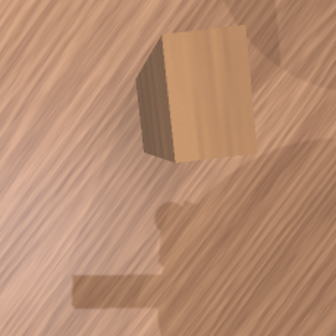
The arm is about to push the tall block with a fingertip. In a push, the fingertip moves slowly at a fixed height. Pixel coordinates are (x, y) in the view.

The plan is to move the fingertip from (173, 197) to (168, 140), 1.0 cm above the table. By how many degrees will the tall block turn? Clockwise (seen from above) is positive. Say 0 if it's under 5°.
0
